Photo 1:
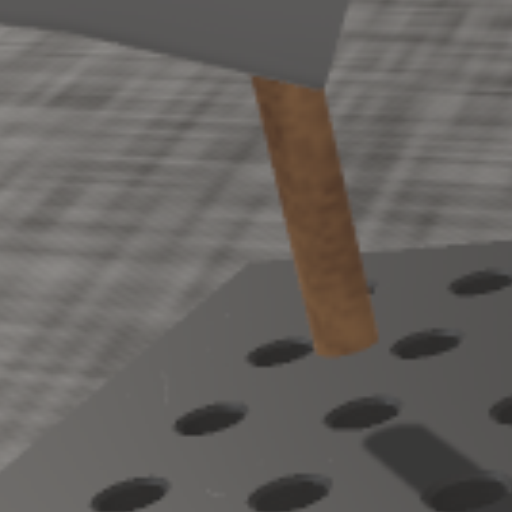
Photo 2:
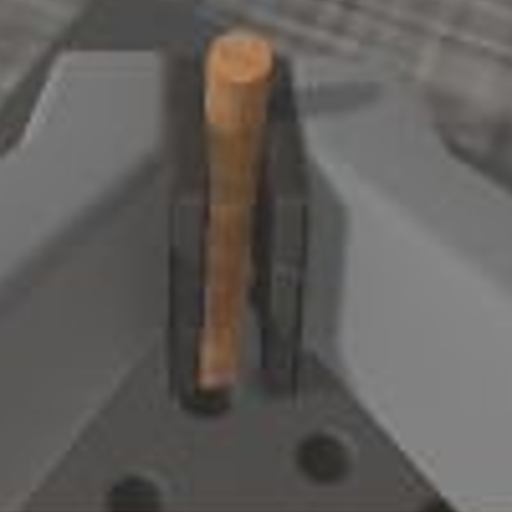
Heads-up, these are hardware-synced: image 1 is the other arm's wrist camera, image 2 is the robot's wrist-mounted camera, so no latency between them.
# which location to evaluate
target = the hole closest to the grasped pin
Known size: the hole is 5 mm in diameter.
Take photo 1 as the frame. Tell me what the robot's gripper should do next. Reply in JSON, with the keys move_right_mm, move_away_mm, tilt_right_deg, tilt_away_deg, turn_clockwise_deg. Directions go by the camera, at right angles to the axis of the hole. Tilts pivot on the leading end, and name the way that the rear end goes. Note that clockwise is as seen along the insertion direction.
{"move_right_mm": 0.0, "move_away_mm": -0.1, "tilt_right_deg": 0, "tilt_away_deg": 0, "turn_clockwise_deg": 0}
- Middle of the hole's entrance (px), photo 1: x=363, y=413
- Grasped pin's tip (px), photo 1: x=346, y=343
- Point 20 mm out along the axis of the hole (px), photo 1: x=300, y=140
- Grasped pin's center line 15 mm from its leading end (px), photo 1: x=299, y=135
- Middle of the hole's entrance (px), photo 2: x=208, y=392
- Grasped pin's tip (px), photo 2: x=210, y=365
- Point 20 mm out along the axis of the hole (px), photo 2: x=220, y=279
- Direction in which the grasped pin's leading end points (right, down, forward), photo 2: [-0.11, 0.60, 0.79]
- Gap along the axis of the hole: 5 mm
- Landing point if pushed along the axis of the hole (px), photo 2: x=207, y=392
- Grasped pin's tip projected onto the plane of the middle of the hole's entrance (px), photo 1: x=362, y=412
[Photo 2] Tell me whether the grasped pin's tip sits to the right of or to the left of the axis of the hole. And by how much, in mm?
0 mm
